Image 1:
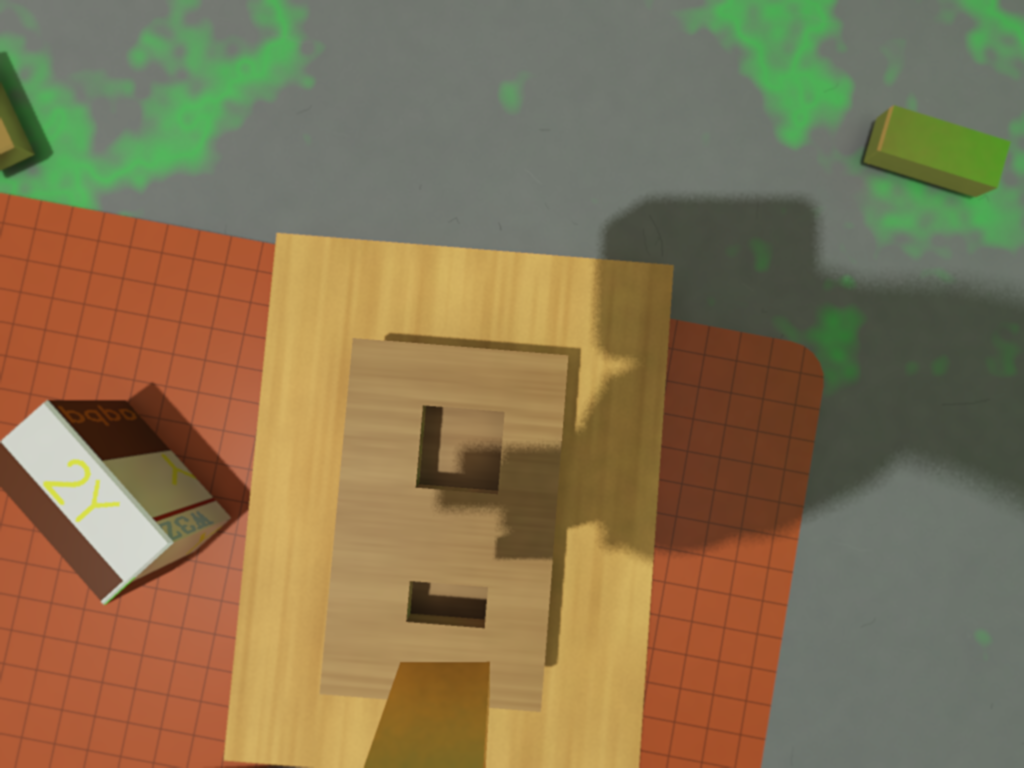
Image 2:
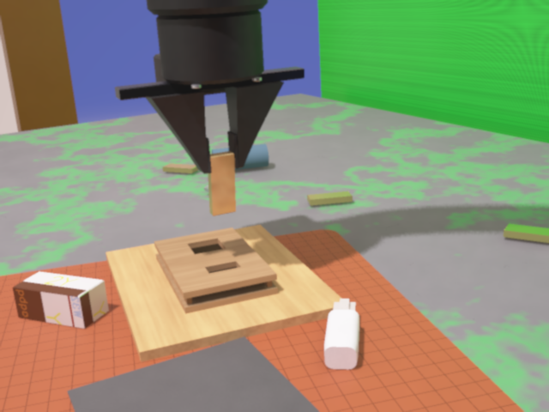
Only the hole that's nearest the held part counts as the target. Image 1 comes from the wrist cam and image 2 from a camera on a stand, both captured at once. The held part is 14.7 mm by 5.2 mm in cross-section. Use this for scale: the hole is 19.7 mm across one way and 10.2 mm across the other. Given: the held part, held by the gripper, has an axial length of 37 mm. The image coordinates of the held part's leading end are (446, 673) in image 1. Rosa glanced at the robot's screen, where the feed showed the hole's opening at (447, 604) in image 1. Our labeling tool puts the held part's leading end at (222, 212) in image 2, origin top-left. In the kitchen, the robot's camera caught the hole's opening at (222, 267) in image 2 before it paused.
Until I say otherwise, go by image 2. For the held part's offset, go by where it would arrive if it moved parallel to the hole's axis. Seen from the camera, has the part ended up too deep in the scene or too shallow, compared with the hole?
Too deep
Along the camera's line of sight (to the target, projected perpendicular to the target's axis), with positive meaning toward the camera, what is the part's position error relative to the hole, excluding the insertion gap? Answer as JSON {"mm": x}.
{"mm": -7.2}
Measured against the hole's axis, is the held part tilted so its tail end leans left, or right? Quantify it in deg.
right, 2°
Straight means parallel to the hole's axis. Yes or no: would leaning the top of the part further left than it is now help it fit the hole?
yes
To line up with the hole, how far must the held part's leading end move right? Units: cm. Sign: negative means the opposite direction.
-0.29
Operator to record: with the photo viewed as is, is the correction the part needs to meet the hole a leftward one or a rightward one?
Leftward
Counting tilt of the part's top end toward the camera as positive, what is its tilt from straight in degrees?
7°
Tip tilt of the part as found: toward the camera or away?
As found, the tip is tilted 7° away from the camera.
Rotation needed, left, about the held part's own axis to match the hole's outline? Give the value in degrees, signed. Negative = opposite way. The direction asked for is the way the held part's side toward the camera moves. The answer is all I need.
+5
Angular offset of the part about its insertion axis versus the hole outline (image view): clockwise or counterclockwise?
counterclockwise
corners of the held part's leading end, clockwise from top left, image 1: (405, 662), (486, 662), (486, 683), (405, 684)
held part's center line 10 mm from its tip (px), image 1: (434, 734)
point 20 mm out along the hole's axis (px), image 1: (430, 660)
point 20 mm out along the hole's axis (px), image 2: (220, 235)
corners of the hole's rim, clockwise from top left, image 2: (204, 267), (236, 261), (241, 267), (209, 273)
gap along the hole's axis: 3.17 cm
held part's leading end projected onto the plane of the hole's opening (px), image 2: (227, 262)
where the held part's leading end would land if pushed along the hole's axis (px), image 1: (467, 580)
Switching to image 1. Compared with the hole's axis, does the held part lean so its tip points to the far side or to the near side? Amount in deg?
near side, 7°
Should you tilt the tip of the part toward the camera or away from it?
away
